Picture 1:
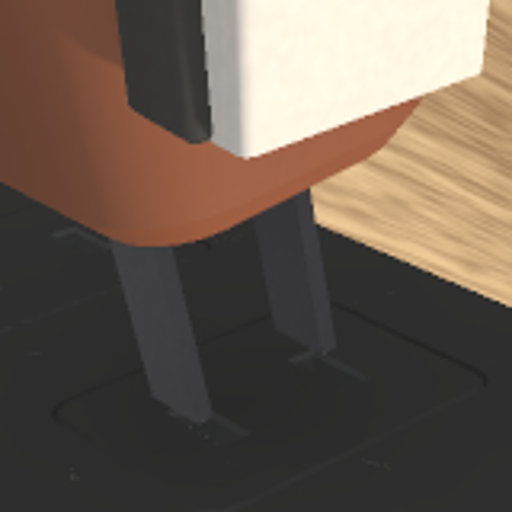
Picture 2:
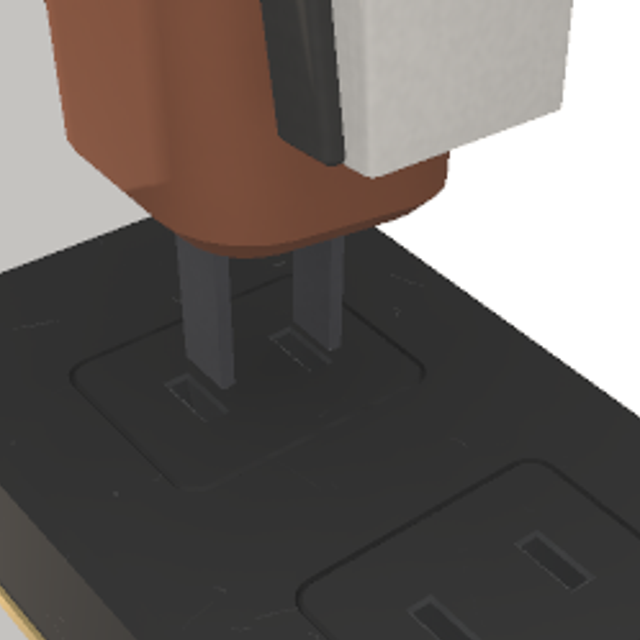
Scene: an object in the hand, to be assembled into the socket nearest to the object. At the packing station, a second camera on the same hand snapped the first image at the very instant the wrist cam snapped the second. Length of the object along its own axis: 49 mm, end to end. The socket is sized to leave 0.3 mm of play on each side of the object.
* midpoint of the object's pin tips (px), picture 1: x=246, y=375
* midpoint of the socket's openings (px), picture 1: x=270, y=395
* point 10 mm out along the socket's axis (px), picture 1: x=257, y=277
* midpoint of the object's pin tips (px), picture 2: x=265, y=354
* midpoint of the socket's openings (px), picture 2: x=249, y=372
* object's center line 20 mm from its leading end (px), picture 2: x=259, y=157
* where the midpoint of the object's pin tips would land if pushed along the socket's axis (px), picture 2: x=267, y=371
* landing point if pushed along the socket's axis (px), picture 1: x=248, y=398
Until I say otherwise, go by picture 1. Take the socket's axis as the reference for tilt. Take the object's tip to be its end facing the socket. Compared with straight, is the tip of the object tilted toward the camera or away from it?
The tip is tilted 3° away from the camera.
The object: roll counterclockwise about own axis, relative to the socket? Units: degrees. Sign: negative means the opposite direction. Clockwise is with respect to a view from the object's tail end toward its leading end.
-1
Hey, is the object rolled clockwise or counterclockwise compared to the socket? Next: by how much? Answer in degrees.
1 degree clockwise
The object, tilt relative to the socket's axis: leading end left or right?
right
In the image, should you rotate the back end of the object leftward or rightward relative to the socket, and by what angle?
Rightward, 5°
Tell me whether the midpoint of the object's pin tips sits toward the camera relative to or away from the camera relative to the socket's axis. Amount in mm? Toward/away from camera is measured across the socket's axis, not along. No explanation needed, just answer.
0.2 mm toward
